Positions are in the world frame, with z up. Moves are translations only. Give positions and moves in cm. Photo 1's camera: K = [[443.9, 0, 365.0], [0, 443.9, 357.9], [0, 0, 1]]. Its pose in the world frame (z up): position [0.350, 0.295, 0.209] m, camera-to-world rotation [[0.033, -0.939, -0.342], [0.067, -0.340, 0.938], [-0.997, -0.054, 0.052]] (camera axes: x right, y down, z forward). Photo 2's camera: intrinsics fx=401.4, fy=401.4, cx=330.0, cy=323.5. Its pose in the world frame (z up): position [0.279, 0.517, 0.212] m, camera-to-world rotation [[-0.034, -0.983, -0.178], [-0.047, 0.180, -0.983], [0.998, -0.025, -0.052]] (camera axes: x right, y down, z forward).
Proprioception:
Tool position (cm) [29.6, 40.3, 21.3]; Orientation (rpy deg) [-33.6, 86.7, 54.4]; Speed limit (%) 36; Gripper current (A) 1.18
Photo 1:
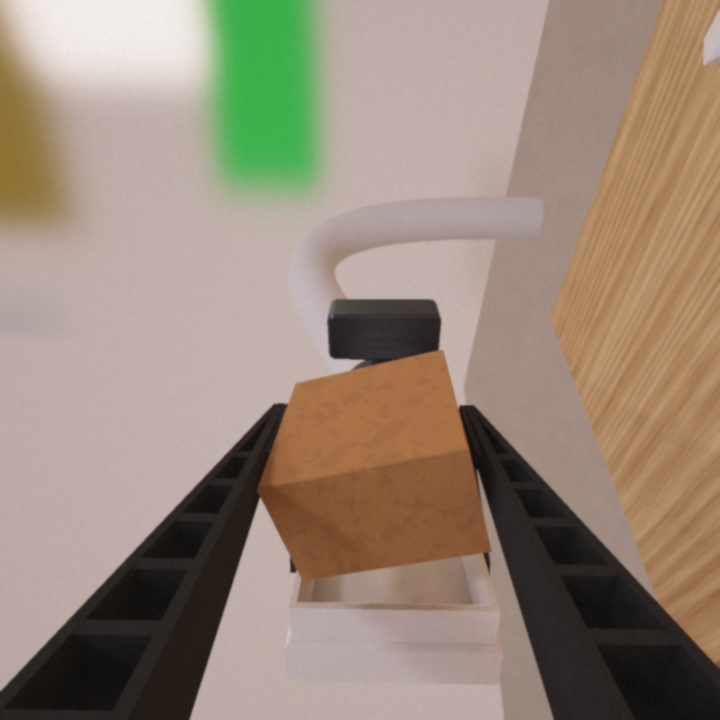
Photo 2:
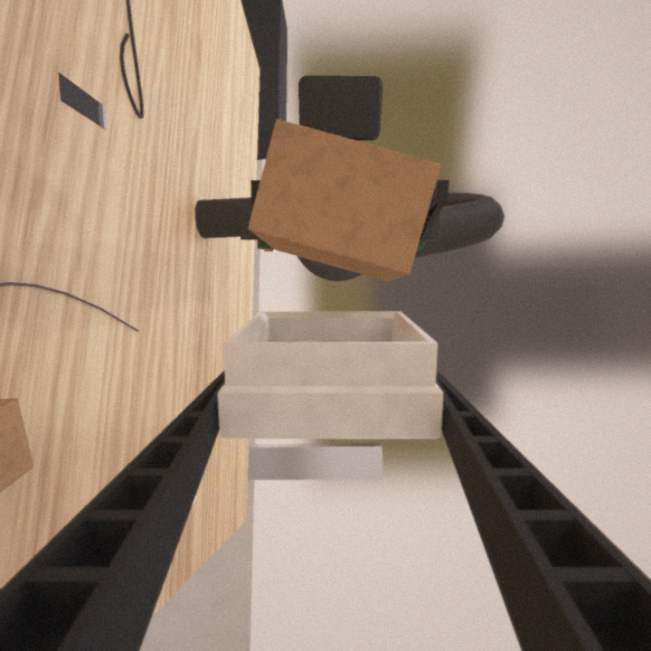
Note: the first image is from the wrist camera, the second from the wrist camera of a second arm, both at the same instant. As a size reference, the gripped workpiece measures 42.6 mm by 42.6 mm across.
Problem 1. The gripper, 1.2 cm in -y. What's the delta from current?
[0.0, -1.2, 0.0]
